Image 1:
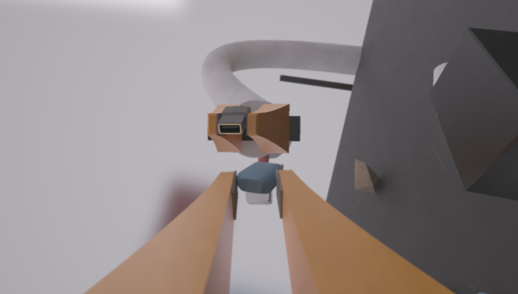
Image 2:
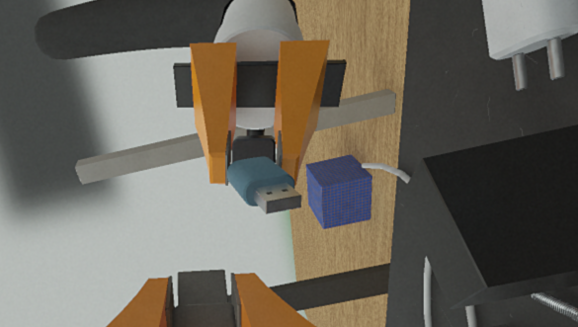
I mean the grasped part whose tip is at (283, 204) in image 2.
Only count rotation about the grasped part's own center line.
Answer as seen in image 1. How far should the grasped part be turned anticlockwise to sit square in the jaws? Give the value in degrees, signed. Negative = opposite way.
4
